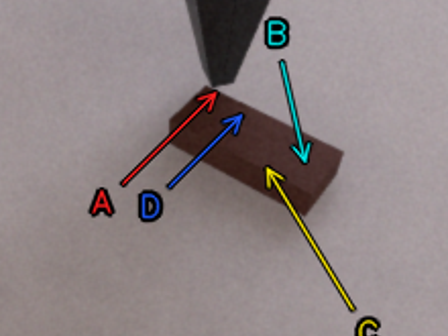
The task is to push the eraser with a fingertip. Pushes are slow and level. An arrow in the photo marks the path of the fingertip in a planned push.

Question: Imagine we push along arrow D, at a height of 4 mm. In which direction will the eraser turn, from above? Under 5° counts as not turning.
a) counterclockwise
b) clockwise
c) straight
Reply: b
